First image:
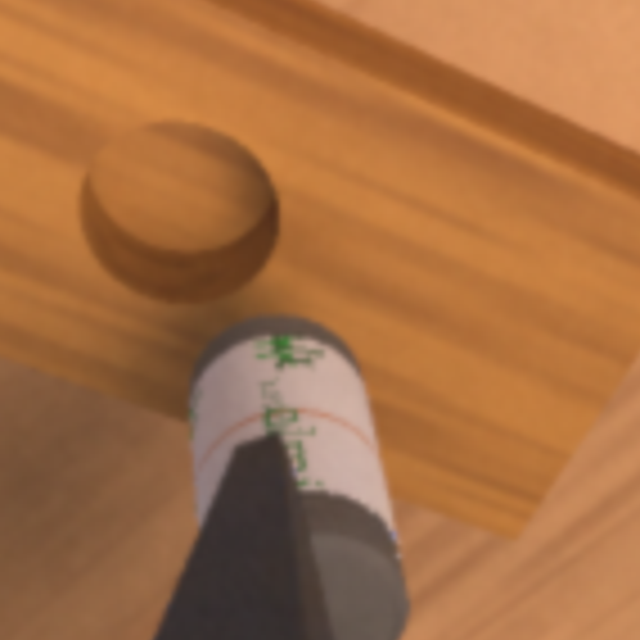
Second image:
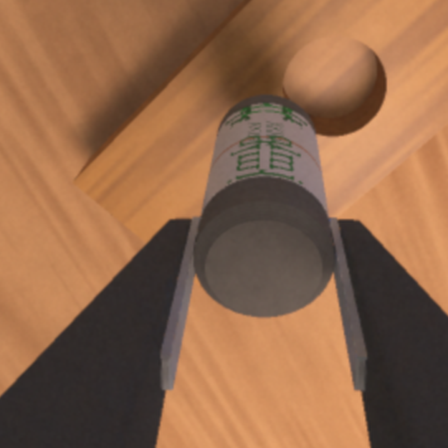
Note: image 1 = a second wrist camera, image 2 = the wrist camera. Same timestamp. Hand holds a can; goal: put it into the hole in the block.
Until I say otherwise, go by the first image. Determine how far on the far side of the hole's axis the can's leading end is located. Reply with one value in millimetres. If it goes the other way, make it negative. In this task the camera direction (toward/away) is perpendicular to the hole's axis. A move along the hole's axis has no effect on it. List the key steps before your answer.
The first image: leading end at (275, 382), hole at (180, 216)
The second image: leading end at (266, 137), hole at (334, 88)
Let g be the gap along the axis, d the offset away from the first image's camera, and s the offset to the right in the first image
s ≈ 12.1 mm
In the first image it looks 18.6 mm out along the axis: 0.46 g + 0.88 d - 0.05 s = 18.6
In the second image it looks 4.9 mm out along the axis: 0.3 g - 0.68 d + 0.67 s = 4.9
Solving: g = 17.7 mm, d = 12.5 mm
=> 12.5
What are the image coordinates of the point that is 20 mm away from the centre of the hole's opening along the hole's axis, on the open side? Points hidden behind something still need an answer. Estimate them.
(175, 298)
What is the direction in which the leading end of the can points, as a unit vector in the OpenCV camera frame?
[-0.15, -0.65, 0.74]
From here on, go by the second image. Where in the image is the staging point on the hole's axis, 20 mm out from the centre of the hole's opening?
(344, 115)
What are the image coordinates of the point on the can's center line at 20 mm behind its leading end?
(265, 182)
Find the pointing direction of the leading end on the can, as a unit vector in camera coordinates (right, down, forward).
[0.00, -0.43, 0.90]
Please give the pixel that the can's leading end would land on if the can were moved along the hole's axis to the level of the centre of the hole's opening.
(266, 111)
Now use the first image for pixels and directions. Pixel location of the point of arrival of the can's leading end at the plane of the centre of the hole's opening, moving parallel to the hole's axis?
(273, 308)
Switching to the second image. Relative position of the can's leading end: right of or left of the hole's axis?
Left
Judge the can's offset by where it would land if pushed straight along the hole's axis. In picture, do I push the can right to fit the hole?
Yes
